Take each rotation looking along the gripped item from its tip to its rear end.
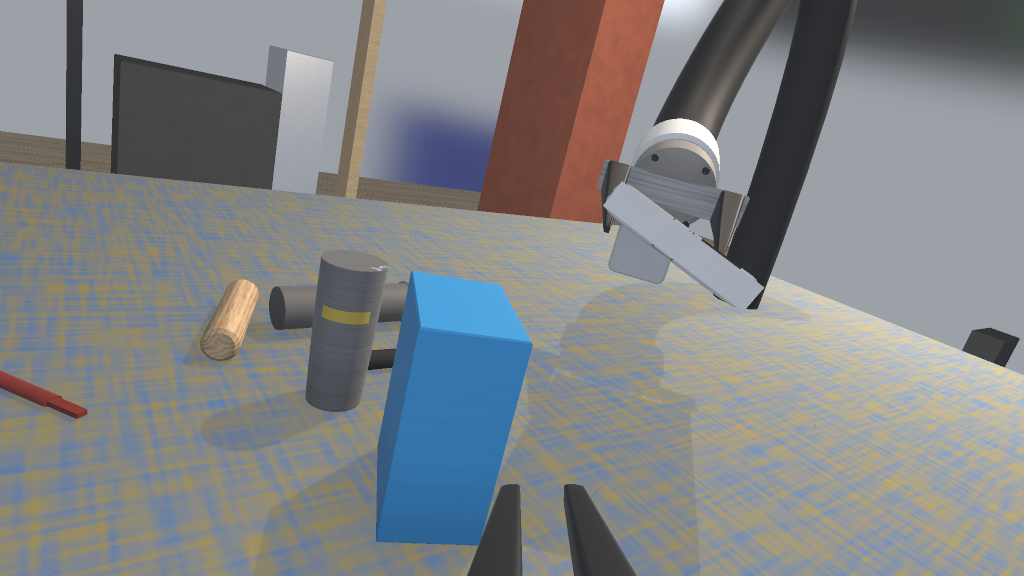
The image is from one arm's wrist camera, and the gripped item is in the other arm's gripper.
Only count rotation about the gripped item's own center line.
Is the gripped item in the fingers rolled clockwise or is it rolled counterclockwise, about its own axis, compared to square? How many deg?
21° clockwise
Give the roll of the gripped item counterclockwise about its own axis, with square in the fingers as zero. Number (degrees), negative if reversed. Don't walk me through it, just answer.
-21
